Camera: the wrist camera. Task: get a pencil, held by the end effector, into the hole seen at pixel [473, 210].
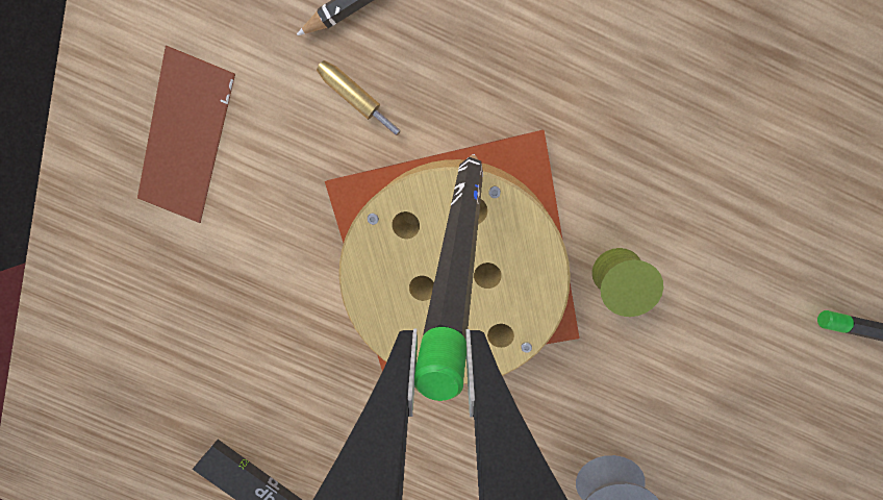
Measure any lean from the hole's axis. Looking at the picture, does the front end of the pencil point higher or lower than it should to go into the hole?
higher

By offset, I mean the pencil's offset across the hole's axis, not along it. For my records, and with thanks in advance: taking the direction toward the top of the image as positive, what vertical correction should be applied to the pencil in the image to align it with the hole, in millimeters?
-28.4 mm

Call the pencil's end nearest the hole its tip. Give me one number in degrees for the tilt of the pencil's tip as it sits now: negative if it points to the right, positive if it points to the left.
-2°

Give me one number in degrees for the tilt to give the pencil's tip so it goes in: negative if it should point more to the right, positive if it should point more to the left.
+2°
